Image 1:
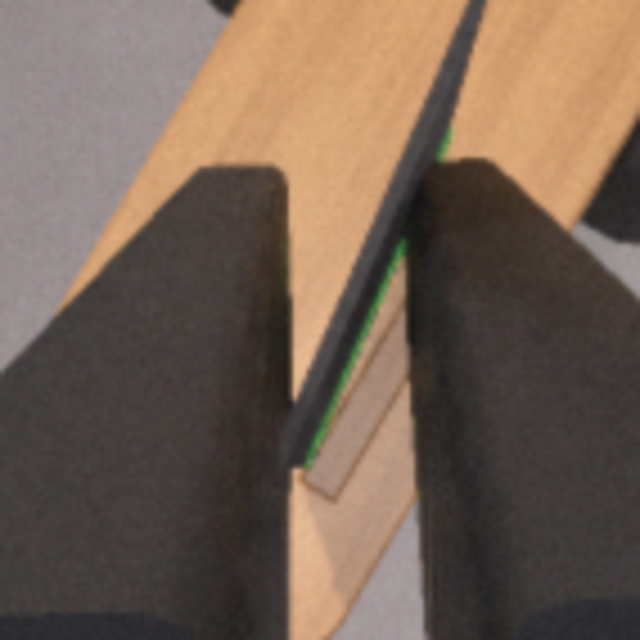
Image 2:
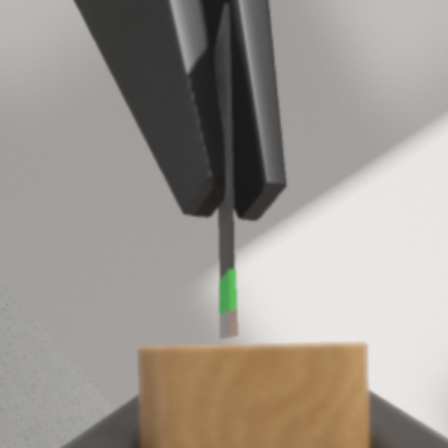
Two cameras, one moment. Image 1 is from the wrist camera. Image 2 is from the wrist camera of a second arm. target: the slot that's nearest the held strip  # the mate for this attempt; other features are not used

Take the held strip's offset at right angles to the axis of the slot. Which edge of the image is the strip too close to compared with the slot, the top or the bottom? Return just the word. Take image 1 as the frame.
top
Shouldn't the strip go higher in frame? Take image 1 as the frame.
No
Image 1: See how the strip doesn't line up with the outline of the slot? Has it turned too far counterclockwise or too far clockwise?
counterclockwise
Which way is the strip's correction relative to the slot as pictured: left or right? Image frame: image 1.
Right
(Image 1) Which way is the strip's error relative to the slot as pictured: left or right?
Left
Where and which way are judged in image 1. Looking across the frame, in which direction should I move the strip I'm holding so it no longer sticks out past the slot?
To the right.
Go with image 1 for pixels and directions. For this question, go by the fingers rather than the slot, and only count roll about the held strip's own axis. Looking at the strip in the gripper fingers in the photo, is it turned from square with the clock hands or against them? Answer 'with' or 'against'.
with
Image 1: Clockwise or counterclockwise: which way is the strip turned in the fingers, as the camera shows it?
clockwise
